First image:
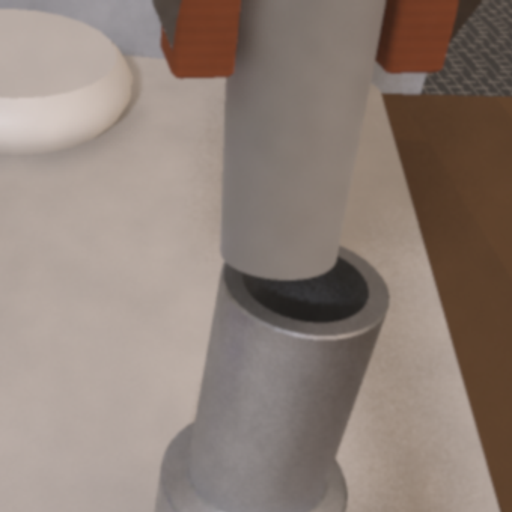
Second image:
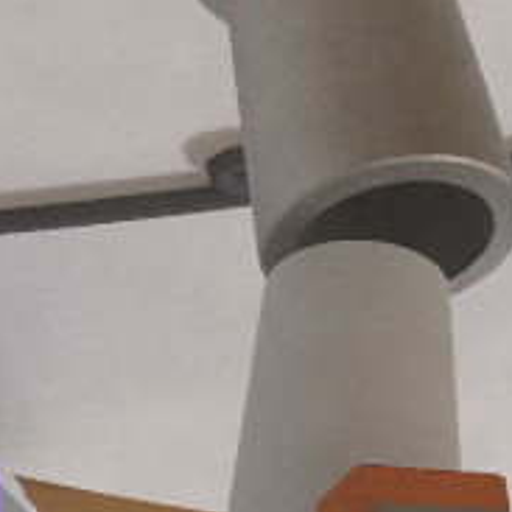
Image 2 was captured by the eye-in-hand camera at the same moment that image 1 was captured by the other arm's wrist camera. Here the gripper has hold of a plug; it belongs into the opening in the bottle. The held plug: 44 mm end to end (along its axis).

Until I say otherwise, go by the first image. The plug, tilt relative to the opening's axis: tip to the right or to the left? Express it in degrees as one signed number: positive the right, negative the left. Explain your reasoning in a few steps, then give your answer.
Tip at [277, 253]
30 mm back along its center line: [299, 55]
If it were straight, that would be at [319, 69]
The difference has a component of 23.3 px to the left
At about 7.41 px/mm, that's 23.3 / 7.41 = 3.1 mm
Its tail end leans asin(3.1 / 30) = 6° that way, so its tip points to the right
=> 6

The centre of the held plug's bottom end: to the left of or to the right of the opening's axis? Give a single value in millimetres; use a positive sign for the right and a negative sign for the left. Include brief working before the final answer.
Tip at [277, 253], opening at [305, 281]
Gap along the axis ≈ 3.5 mm
Pushed straight in, it lands at [273, 271]
Its miss has a component of 33.1 px to the left
Scale that way ≈ 6.35 px/mm
Offset = 33.1 / 6.35 = 5.2 mm
=> -5.2

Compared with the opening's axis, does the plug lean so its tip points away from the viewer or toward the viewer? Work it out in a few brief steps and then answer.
If it were straight, the plug would be seen about 56° from end-on
It's seen about 65° from end-on
Its tail end leans 65 - 56 = 9° away from the viewer, so its tip points toward the viewer
=> toward
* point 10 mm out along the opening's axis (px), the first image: [319, 229]
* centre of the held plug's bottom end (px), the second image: [356, 295]
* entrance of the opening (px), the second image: [395, 244]
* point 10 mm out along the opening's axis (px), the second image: [413, 325]
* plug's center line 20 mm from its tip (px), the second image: [348, 467]
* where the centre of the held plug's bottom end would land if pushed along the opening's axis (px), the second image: [351, 267]

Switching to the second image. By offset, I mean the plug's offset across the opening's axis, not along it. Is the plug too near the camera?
No

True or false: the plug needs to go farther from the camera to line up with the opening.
False
